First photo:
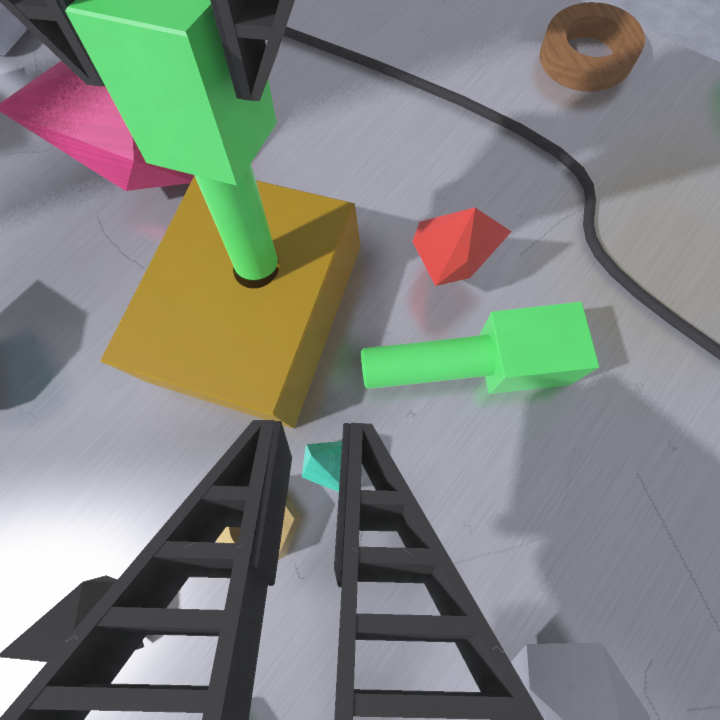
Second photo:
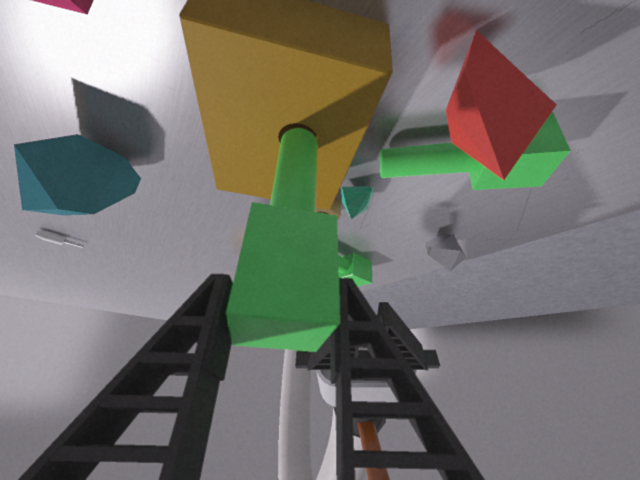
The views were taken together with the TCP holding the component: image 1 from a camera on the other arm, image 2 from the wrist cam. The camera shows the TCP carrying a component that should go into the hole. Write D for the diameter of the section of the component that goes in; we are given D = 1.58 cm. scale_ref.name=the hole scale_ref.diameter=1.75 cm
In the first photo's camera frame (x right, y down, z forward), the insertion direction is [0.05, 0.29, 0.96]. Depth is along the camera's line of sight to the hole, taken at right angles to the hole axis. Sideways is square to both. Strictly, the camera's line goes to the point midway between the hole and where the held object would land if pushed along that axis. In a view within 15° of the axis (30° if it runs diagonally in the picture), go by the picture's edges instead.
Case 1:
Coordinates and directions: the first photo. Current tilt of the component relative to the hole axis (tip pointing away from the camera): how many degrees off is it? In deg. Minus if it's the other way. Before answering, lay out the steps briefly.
Tip at (256, 264)
50 mm back along its center line: (212, 138)
If it were straight, that would be at (194, 161)
The difference has a component of 14.3 px farther from the camera
At about 3.07 px/mm, that's 14.3 / 3.07 = 4.7 mm
Its rear end leans asin(4.7 / 50) = 5° that way, so its tip points closer to the camera
Answer: -5

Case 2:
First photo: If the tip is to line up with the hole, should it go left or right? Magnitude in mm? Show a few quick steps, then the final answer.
Tip at (256, 264), hole at (256, 267)
Gap along the axis ≈ 2.3 mm
Pushed straight in, it lands at (258, 267)
Its miss has a component of 2.0 px right
Scale that way ≈ 2.7 px/mm
Offset = 2.0 / 2.7 = 0.7 mm
Answer: Left, 0.7 mm

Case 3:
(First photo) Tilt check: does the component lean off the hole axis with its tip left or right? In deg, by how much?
Left, 8 degrees

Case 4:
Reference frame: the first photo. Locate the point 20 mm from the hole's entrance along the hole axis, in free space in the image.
(236, 236)

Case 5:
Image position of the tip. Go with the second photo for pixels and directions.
(299, 143)

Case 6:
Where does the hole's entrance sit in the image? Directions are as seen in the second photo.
(298, 139)

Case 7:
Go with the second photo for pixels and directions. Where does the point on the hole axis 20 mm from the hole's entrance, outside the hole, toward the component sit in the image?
(292, 175)

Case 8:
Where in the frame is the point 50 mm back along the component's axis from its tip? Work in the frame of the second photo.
(289, 236)

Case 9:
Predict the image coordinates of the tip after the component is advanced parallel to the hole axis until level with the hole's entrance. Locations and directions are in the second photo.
(300, 139)

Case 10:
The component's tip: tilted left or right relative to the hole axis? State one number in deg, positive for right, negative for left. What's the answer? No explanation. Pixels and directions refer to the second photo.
-1

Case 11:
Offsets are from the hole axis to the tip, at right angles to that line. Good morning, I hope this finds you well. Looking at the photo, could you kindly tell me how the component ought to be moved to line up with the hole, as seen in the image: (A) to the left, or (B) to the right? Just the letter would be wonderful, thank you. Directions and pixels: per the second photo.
A

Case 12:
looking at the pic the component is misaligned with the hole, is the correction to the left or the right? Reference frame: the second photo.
to the left
